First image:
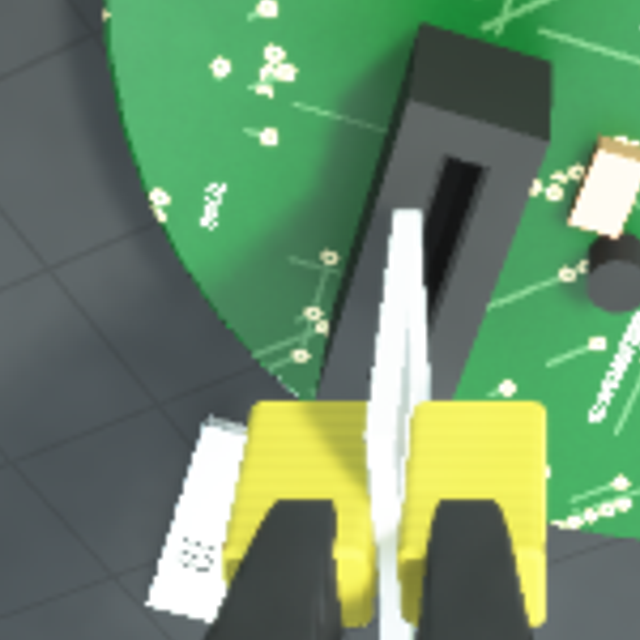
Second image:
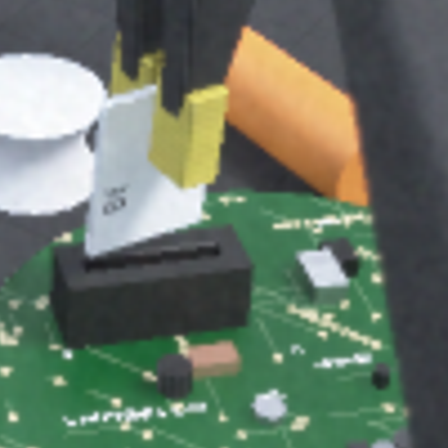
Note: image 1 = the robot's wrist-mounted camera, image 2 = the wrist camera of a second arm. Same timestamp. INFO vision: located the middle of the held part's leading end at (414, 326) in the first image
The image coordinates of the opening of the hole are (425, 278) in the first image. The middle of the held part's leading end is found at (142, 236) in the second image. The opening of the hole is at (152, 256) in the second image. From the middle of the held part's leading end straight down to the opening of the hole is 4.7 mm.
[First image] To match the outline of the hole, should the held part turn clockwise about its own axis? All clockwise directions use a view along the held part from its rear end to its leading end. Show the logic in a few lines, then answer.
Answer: Across its leading end, its midline runs from (402, 326) to (425, 326)
Matched to the hole, that would run from (402, 323) to (425, 329)
So it's rolled about 18° counterclockwise
Answer: yes

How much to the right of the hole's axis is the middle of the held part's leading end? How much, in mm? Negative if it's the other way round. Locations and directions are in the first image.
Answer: -0.5

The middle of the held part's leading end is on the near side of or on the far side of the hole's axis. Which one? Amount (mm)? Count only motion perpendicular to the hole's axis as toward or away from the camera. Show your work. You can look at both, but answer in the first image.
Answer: The first image: leading end at (414, 326), hole at (425, 278)
The second image: leading end at (142, 236), hole at (152, 256)
Let g be the gap along the axis, d the offset away from the first image's camera, and s the offset to the right in the first image
s ≈ -0.5 mm
In the first image it looks 4.4 mm out along the axis: 0.58 g + 0.81 d = 4.4
In the second image it looks 3.4 mm out along the axis: 0.79 g - 0.3 d - 0.54 s = 3.4
Solving: g = 4.7 mm, d = 2.0 mm
Answer: far side, 2.0 mm

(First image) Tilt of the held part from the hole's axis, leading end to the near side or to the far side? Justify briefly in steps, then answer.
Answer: Leading end at (414, 326)
30 mm back along its center line: (391, 546)
If it were straight, that would be at (385, 558)
The difference has a component of 13.0 px to the near side
At about 9.23 px/mm, that's 13.0 / 9.23 = 1.4 mm
Its rear end leans asin(1.4 / 30) = 3° that way, so its leading end points to the far side
Answer: far side
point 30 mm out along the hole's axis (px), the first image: (399, 500)
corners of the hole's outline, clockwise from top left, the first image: (446, 160), (482, 171), (406, 385), (374, 376)
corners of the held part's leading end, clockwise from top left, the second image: (84, 250), (193, 215), (199, 221), (90, 257)
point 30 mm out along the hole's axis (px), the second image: (162, 118)
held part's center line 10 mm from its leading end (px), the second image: (148, 190)
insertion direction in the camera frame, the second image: [-0.01, 0.90, 0.44]
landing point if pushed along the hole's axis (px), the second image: (141, 257)
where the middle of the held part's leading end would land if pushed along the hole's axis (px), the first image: (417, 295)
